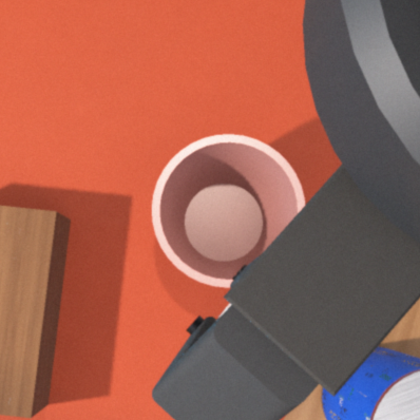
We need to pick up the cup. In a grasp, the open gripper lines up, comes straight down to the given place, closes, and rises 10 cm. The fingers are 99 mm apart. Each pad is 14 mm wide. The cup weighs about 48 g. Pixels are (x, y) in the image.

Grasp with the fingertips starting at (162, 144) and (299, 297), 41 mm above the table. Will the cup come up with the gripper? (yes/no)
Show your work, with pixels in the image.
Way in: clear.
The fingers overlap it by 35 mm from their tips.
Width at the pads: 67 mm
Once gripped, the pads press on it head-on.
Weight: about 48 g
Center of mass: (225, 217), 3 mm horizontally from the middle of where it's gripped
The pads can hold that.
Answer: yes
